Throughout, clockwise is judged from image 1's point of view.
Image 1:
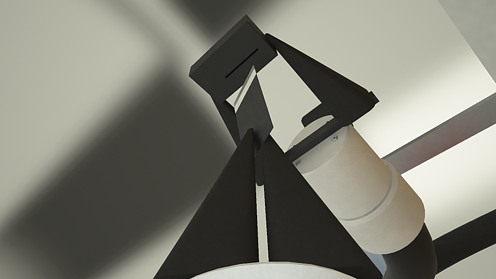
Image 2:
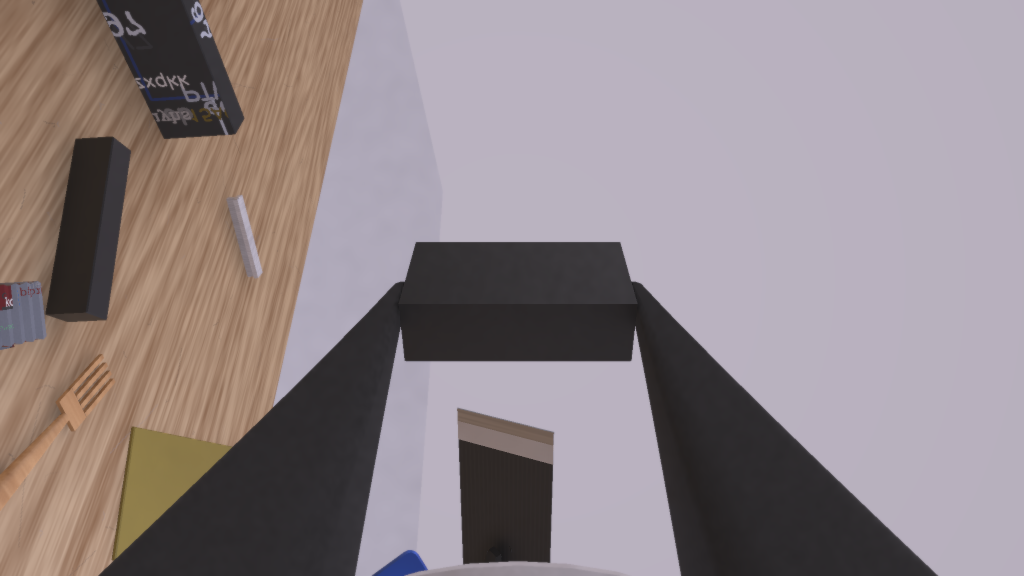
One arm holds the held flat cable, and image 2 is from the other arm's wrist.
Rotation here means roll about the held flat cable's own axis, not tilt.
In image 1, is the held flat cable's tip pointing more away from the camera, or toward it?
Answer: away
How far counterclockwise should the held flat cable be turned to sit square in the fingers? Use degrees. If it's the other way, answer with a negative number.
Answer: 29
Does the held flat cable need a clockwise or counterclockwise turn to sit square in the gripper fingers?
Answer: counterclockwise
